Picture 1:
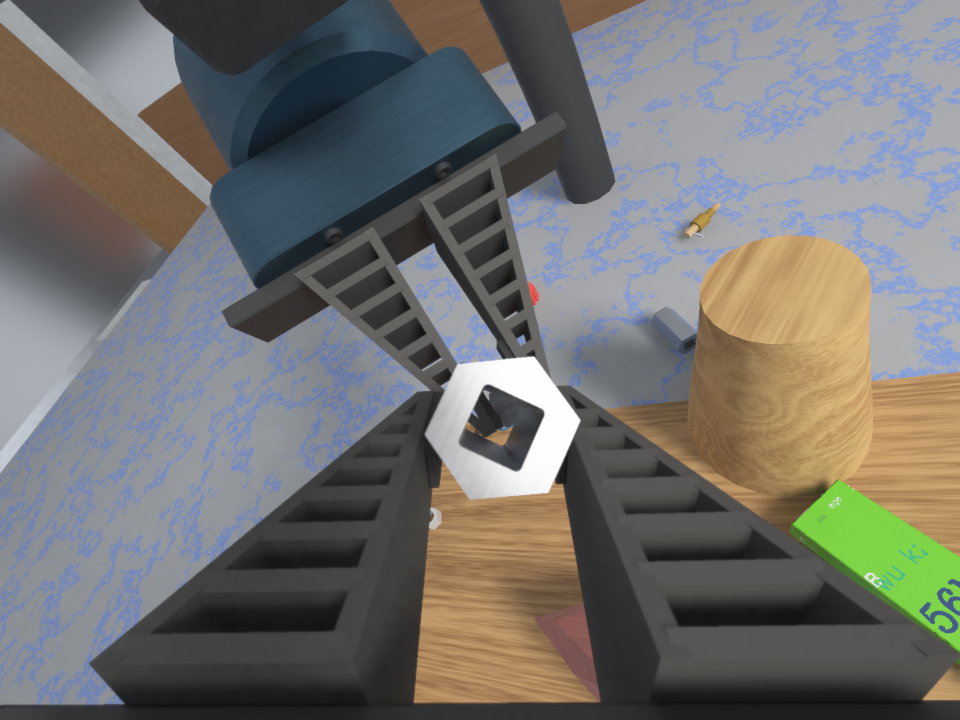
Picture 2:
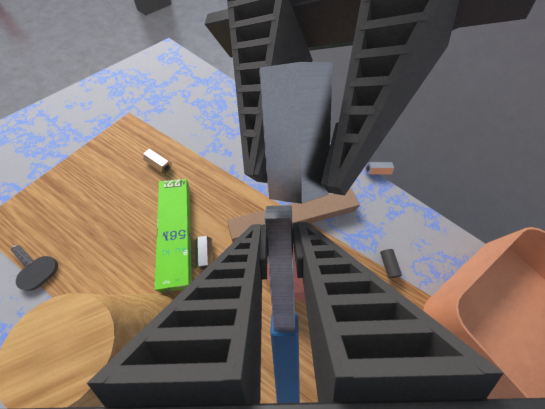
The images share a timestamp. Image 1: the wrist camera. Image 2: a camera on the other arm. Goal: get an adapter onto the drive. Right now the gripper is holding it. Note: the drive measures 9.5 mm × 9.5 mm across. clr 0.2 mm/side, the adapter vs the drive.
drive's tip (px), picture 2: (278, 211)
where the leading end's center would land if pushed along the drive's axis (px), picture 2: (296, 209)
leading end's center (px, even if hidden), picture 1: (493, 417)
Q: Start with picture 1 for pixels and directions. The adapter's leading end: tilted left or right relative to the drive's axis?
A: left
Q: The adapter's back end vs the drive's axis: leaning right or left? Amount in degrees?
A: 2° right
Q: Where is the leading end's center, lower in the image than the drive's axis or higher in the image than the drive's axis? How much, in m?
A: 0.0039 m lower
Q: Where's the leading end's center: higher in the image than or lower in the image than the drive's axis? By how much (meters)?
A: 0.0039 m lower
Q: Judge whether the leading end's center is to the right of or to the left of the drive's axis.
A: left
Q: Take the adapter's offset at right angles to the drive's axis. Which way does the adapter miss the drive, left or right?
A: left
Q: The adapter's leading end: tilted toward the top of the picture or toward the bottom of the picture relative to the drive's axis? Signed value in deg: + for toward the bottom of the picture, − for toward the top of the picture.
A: -3
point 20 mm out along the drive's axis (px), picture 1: (518, 396)
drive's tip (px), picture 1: (513, 401)
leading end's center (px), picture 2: (296, 191)
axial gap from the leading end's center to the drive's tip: 0.0070 m
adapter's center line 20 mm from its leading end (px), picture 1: (496, 421)
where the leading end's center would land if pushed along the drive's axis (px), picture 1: (493, 418)
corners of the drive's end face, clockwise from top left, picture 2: (266, 205), (291, 205), (292, 217), (264, 218)
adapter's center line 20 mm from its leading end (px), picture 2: (294, 131)
